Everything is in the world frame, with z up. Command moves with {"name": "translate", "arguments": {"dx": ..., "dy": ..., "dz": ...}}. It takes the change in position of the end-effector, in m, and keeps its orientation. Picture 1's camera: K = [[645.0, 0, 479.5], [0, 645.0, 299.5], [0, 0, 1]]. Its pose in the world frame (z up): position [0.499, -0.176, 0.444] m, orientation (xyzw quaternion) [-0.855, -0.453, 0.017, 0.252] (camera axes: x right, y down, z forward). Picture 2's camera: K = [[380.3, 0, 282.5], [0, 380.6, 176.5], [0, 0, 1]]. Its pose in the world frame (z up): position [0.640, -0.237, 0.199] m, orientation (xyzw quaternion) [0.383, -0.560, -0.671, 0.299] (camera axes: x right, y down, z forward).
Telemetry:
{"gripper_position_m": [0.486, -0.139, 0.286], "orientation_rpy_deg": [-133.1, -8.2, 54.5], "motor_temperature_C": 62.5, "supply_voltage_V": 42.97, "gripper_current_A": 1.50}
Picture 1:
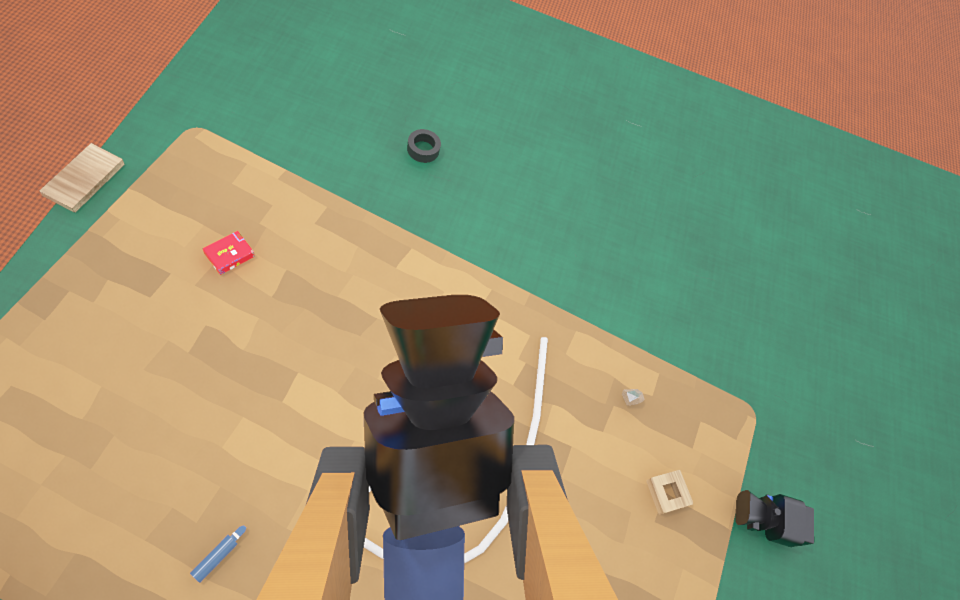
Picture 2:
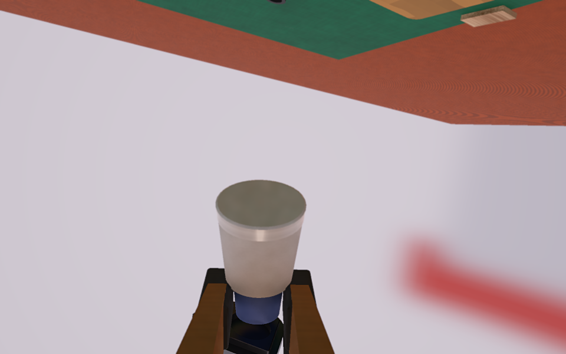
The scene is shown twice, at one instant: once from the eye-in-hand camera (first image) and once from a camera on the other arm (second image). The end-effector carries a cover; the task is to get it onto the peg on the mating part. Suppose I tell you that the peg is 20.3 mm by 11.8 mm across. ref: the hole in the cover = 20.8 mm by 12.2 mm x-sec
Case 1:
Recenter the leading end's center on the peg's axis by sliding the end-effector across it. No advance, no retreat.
{"name": "translate", "arguments": {"dx": -0.004, "dy": -0.001, "dz": -0.003}}
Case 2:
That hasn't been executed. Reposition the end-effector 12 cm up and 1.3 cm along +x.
{"name": "translate", "arguments": {"dx": 0.013, "dy": 0.000, "dz": 0.120}}
